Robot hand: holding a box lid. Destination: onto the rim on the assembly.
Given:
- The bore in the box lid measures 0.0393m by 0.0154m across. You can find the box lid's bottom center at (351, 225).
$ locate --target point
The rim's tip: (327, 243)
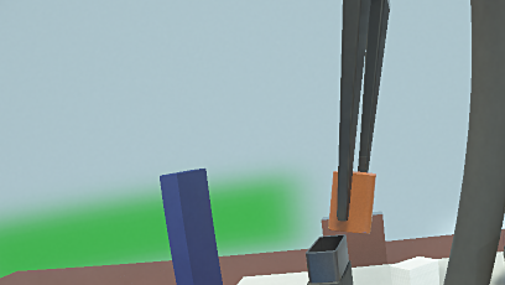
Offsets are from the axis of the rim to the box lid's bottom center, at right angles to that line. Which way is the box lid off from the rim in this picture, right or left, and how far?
Right, 12.4 mm

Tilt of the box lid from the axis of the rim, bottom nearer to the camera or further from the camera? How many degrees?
1 degree nearer

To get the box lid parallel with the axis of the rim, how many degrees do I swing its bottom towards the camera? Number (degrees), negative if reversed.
-1

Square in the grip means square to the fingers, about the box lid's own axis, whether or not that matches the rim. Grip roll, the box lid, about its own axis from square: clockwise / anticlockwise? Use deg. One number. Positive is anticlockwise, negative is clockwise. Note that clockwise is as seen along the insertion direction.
5

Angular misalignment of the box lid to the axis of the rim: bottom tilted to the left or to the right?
left

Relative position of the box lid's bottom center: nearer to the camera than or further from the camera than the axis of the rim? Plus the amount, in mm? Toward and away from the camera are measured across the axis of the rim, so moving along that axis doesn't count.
Hard to tell from this view: probably between 11.0 mm nearer and 2.0 mm further. I'd look again from closer, or from another side.

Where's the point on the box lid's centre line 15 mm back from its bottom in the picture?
(354, 194)

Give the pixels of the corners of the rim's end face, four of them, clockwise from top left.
(319, 236), (346, 234), (336, 251), (304, 253)

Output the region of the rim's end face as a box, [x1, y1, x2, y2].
[304, 234, 346, 253]

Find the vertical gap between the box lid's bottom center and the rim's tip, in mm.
7.7

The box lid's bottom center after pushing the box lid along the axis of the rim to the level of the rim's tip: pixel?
(353, 241)

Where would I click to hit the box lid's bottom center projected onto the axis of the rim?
(325, 227)
